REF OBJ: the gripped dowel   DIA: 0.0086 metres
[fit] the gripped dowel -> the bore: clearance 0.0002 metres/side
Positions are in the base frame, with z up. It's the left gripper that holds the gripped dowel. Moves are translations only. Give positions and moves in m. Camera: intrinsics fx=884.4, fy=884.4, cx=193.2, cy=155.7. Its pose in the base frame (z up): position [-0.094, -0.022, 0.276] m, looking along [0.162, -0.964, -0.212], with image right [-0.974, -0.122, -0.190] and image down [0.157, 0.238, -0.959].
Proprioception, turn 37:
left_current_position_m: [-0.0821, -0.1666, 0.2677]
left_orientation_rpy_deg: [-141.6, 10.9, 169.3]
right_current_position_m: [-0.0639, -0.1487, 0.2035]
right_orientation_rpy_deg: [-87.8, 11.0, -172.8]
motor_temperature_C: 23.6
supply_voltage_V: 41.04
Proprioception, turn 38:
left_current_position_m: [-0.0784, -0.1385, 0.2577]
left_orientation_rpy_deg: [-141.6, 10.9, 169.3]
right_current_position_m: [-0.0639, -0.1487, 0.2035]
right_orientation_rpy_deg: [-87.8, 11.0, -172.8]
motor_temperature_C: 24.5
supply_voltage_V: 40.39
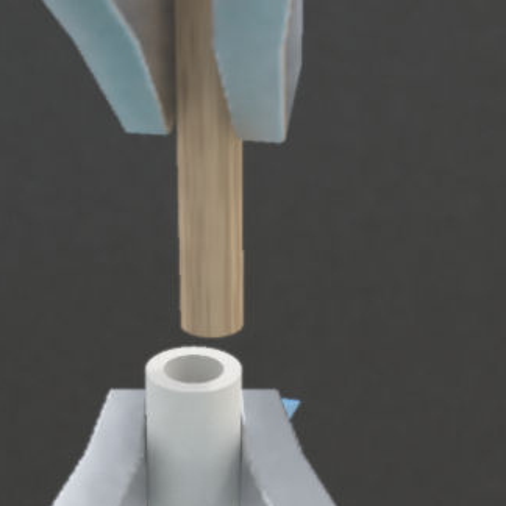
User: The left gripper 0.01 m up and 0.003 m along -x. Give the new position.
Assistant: [-0.0814, -0.1385, 0.2677]

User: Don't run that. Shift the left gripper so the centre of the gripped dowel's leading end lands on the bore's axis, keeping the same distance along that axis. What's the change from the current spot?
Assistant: [0.0029, -0.0030, 0.0006]
